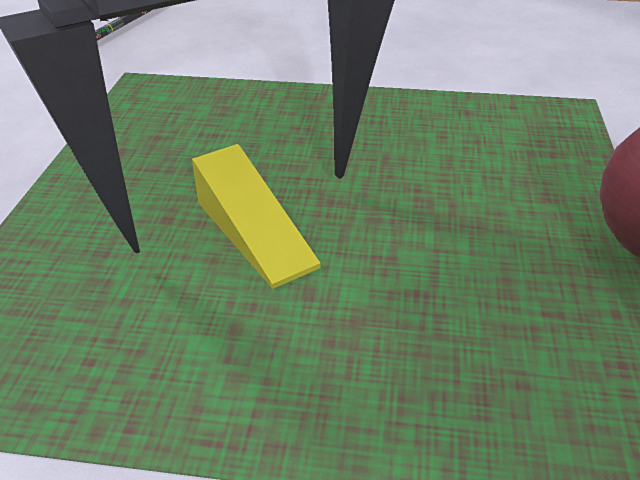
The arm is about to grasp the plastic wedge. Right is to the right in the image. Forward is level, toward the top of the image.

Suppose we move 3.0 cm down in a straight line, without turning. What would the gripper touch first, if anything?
The table
